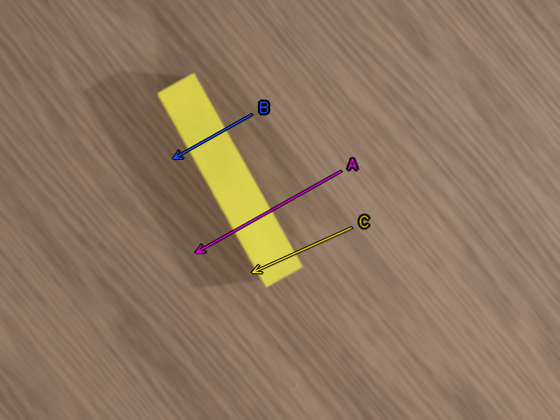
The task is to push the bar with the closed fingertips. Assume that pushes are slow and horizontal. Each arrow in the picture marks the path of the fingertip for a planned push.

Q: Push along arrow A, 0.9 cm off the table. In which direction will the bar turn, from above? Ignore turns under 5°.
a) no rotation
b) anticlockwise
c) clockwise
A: c
